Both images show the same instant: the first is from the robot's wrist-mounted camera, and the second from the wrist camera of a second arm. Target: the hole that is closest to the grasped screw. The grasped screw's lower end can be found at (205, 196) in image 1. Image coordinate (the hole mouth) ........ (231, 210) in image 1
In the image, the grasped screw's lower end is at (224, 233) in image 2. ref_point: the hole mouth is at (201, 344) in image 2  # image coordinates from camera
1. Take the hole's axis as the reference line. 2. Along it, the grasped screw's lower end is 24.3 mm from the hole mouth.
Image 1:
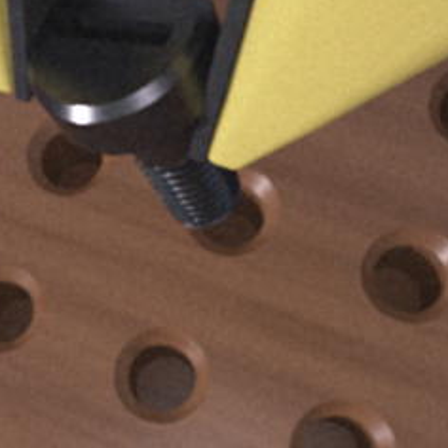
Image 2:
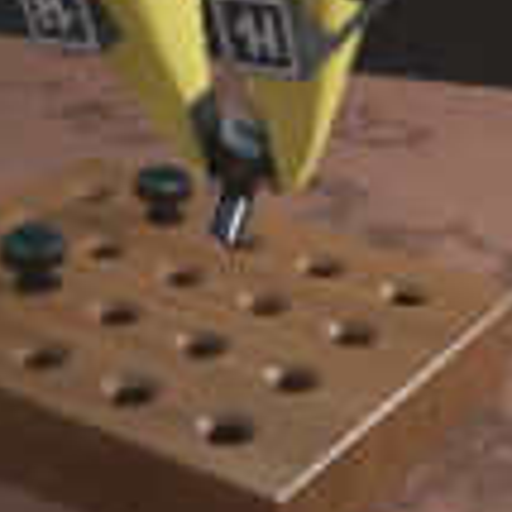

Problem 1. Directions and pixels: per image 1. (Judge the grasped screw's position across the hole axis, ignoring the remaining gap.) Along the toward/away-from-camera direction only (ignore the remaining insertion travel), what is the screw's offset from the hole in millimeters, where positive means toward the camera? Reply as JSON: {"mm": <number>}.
{"mm": 6.8}

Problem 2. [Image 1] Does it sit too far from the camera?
No.

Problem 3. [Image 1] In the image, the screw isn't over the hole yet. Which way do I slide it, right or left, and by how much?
Right, 3.1 mm

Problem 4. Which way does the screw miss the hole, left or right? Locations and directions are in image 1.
left

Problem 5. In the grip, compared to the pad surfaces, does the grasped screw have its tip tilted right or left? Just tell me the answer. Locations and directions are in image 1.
right

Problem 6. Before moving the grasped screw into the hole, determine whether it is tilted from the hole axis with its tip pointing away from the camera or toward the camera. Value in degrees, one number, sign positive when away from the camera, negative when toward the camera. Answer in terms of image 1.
-9.5
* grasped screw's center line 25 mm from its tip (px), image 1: (115, 38)
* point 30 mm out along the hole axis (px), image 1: (241, 109)
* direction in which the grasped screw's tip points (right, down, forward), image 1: [0.43, 0.33, 0.84]
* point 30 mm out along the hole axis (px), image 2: (201, 220)
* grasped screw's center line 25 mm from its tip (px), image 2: (252, 140)
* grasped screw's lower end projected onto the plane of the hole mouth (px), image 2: (224, 332)
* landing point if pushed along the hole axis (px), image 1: (205, 258)

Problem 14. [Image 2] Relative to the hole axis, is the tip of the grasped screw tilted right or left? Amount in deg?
left, 12.6°
